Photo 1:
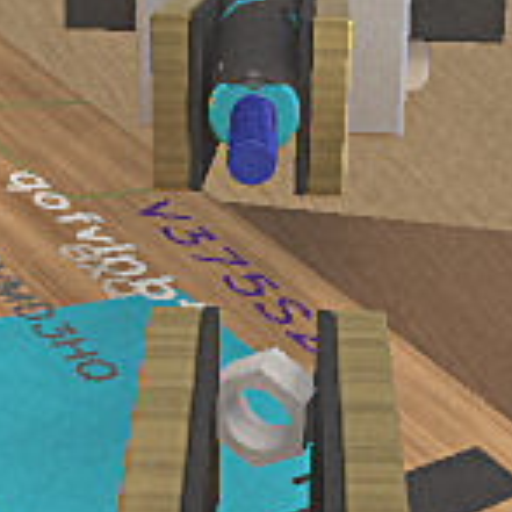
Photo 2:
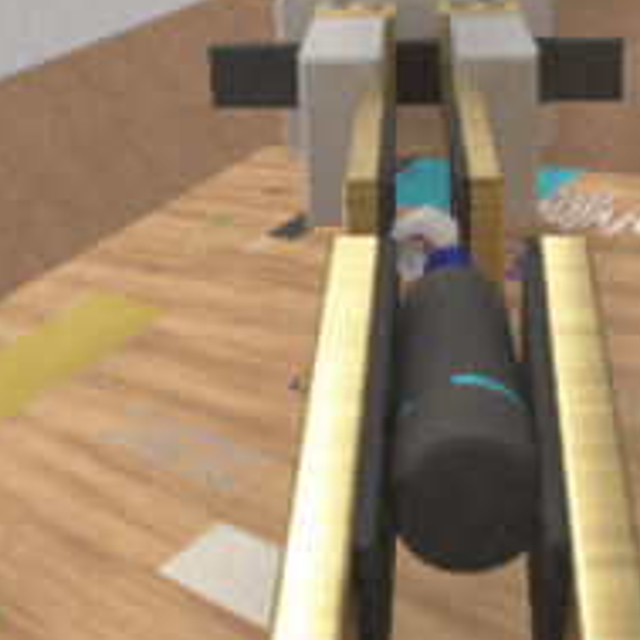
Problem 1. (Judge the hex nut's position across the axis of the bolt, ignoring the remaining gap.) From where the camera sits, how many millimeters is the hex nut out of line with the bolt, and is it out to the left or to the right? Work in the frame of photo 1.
3.4 mm, to the right
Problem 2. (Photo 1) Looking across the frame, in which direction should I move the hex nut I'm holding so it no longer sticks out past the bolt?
To the left.
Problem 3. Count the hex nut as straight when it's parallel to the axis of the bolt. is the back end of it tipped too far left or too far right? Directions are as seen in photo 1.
left
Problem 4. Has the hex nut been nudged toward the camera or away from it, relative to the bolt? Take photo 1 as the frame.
Away from it
